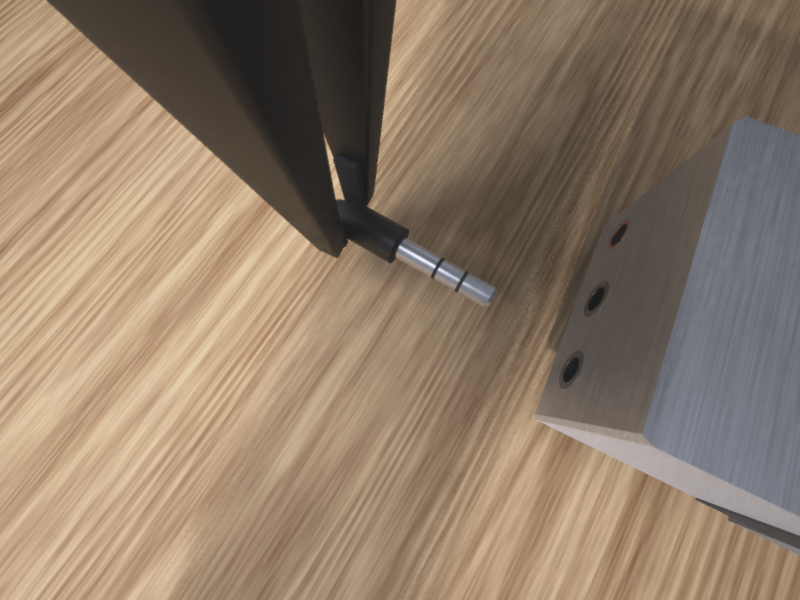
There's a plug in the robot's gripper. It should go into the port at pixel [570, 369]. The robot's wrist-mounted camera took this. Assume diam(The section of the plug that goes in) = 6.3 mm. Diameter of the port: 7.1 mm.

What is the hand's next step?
Swing the plug's back end 5° toward the bottom of the picture and 4° nearer to the camera, pivoting on its leading end. Shift the plug 8.2 mm toward the bottom of the picture and 2.9 mm nearer to the camera. Then guide it straight in.

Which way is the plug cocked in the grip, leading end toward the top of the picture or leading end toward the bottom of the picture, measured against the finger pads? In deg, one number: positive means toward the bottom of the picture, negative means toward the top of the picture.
6
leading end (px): (492, 299)
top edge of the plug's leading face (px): (496, 292)
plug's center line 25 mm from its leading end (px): (413, 254)
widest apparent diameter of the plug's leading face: 16 px
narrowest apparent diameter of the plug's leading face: 1 px
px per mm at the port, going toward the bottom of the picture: 3.9
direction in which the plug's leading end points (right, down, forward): [0.85, 0.50, -0.18]
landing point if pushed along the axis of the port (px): (581, 339)
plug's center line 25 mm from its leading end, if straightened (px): (409, 261)
